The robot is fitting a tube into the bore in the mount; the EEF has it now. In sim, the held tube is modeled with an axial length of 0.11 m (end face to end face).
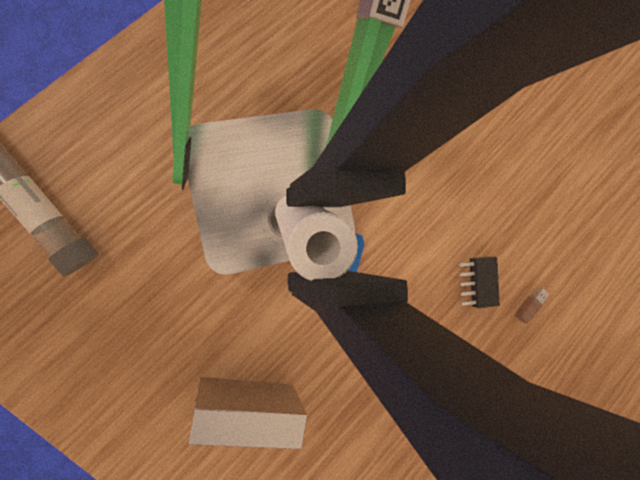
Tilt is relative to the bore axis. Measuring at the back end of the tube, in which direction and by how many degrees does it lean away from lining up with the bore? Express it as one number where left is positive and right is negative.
+6°
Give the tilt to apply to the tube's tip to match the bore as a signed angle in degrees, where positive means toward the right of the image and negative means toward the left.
-6°
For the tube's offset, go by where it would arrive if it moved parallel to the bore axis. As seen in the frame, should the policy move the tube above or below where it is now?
Below
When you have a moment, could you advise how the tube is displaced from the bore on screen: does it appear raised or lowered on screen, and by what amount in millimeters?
Raised, 3 mm
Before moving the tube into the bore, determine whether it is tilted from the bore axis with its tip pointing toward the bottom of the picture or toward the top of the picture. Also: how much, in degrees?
Up, 9 degrees
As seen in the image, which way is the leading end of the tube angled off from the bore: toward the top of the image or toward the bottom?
top
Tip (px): (293, 212)
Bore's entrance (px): (287, 218)
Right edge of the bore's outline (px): (303, 218)
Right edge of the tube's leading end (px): (311, 212)
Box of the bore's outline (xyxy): [270, 202, 303, 235]
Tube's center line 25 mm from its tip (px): (297, 217)
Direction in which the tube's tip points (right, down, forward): [-0.15, -0.17, 0.98]
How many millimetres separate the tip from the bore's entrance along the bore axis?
Can't tell exactly when looking along the axis: probably 9 to 34 mm. A side view would help.
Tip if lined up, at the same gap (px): (292, 216)
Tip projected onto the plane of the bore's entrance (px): (287, 214)
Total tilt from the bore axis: 11 degrees
